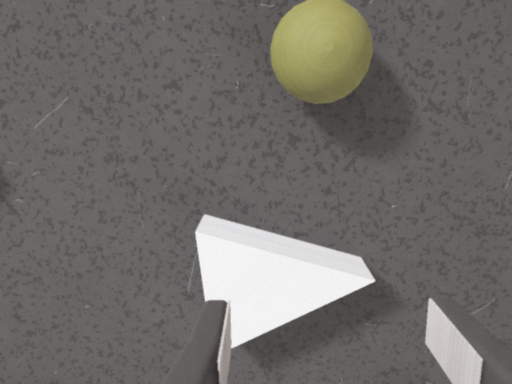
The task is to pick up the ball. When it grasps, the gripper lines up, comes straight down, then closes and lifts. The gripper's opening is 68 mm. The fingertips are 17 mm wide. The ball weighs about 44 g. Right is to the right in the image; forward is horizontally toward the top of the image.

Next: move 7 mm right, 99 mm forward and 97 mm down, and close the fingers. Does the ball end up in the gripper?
Yes.
